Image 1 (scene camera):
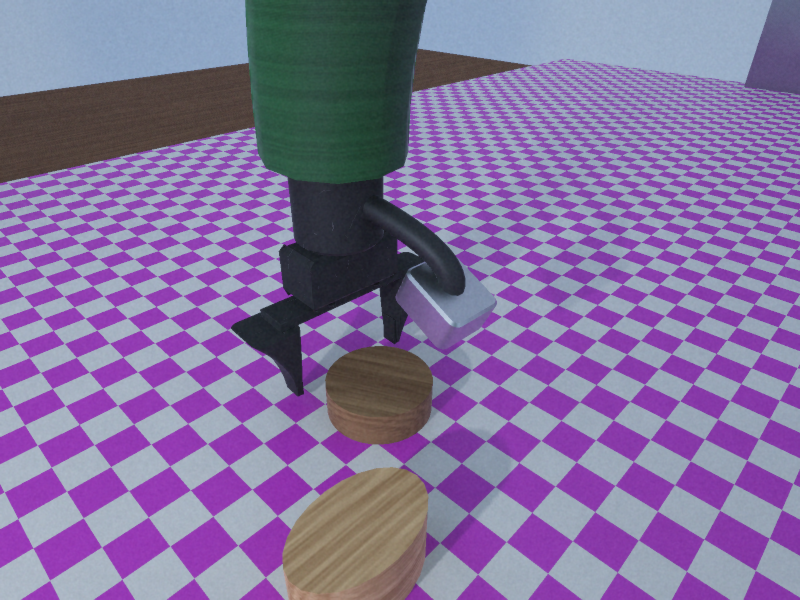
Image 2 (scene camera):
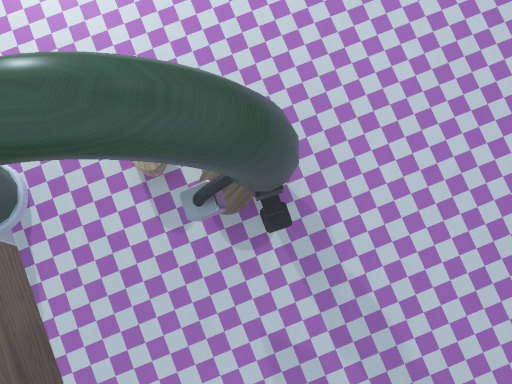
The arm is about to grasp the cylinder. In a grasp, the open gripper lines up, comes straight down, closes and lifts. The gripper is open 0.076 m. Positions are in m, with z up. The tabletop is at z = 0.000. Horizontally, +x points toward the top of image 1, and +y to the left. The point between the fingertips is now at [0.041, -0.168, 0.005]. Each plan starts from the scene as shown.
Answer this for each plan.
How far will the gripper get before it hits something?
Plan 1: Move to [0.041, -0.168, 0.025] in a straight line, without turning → All the way
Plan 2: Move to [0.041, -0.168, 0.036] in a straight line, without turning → All the way
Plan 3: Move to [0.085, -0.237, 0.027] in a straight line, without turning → About 0.021 m
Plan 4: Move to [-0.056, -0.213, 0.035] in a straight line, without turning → About 0.040 m
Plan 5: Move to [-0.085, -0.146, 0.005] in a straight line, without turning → About 0.024 m
